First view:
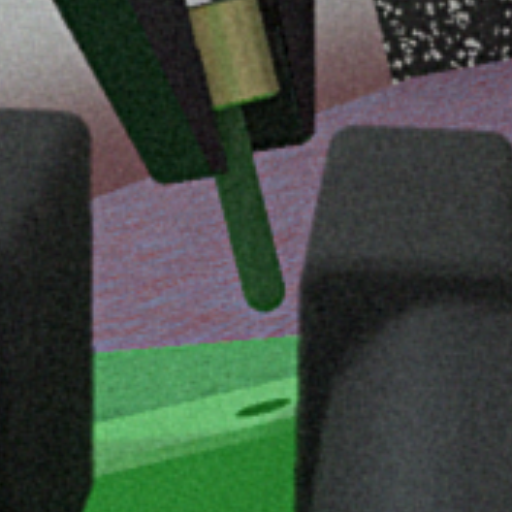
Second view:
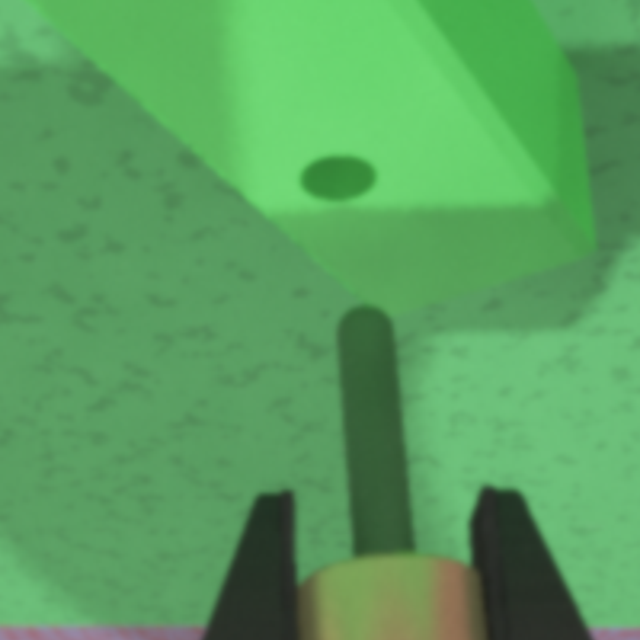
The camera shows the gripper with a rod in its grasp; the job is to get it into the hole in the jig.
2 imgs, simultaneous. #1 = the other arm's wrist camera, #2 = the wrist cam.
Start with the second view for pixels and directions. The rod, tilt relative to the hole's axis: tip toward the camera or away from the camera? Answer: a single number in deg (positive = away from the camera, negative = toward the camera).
2

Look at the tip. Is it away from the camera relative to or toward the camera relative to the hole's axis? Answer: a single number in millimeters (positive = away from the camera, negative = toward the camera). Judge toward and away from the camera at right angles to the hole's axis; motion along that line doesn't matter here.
3.3

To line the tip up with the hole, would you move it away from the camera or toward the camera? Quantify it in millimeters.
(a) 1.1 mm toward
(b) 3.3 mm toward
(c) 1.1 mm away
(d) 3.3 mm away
b
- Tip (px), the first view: (269, 311)
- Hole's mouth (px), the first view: (262, 407)
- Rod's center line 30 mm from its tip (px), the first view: (212, 81)
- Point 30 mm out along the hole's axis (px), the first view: (206, 180)
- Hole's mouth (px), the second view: (338, 178)
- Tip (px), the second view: (363, 309)
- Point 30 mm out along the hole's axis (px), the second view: (350, 479)
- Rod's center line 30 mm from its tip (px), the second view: (390, 621)
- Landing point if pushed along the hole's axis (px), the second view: (358, 197)
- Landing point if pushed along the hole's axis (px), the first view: (291, 401)
